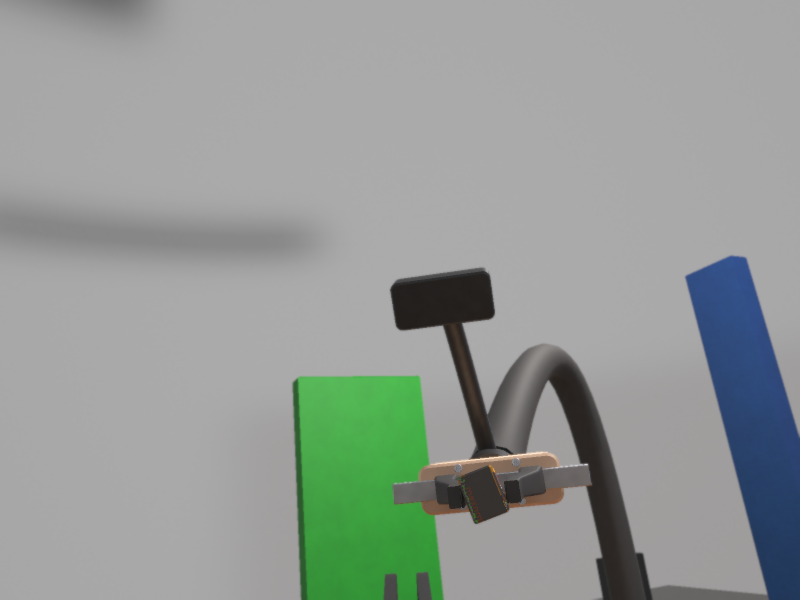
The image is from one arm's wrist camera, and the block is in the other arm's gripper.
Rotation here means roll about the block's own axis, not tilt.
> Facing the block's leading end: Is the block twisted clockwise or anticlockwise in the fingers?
Anticlockwise

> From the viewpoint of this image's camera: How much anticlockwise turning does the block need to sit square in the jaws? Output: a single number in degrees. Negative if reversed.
-15
